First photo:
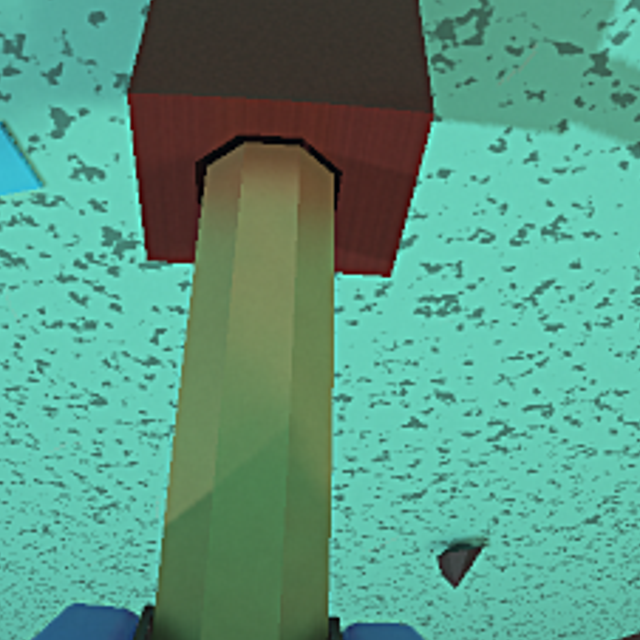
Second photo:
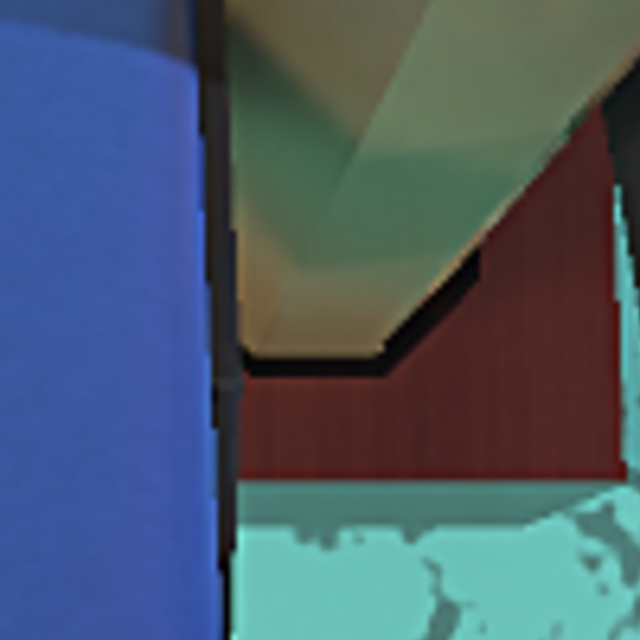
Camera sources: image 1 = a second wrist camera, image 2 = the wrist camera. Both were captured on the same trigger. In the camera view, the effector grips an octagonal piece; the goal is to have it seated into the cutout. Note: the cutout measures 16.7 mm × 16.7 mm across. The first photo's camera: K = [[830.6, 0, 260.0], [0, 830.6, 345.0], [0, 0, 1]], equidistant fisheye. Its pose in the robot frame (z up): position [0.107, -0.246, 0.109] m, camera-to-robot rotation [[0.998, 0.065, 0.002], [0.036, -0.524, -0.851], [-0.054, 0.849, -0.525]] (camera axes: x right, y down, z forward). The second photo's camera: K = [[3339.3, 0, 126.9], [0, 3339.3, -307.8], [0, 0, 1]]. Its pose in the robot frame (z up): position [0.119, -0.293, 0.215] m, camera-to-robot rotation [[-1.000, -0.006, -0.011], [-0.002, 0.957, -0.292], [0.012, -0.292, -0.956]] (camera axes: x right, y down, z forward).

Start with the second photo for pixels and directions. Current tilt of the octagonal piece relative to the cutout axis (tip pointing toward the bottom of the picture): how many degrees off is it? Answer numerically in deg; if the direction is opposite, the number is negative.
-0.2
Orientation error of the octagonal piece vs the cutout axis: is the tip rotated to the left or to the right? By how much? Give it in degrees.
0.1° left
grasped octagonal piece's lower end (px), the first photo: x=269, y=188
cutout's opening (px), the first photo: x=267, y=187
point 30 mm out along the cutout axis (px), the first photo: x=252, y=419
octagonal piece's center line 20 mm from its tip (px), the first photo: x=260, y=333
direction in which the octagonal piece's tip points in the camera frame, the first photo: [0.06, -0.85, 0.53]
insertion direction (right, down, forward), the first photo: [0.05, -0.85, 0.52]
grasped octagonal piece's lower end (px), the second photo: x=311, y=210
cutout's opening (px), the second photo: x=316, y=211
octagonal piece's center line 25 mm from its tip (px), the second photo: x=348, y=130
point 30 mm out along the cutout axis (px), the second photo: x=362, y=111
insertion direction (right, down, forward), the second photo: [-0.01, 0.29, 0.96]
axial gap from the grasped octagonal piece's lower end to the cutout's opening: 0.2 mm
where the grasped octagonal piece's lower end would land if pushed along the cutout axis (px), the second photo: x=311, y=210
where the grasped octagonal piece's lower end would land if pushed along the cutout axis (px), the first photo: x=269, y=187
